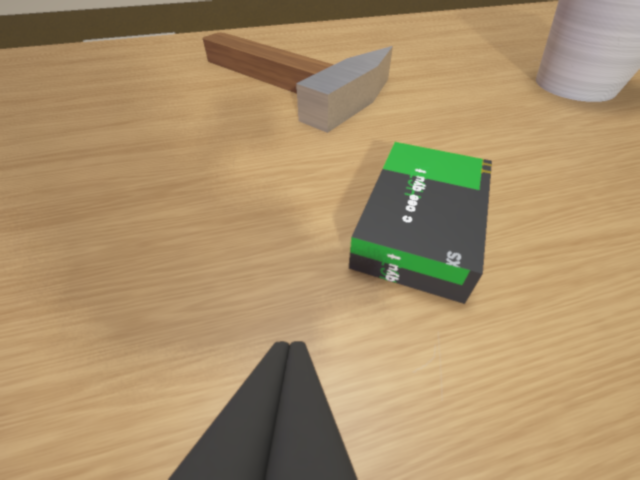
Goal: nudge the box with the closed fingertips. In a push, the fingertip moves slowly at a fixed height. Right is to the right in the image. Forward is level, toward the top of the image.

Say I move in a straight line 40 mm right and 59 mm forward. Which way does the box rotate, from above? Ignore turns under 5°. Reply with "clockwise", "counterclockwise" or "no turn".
clockwise

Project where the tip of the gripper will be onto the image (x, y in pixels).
[385, 225]

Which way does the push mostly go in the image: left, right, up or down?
up

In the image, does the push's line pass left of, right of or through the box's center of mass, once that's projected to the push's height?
Left of it
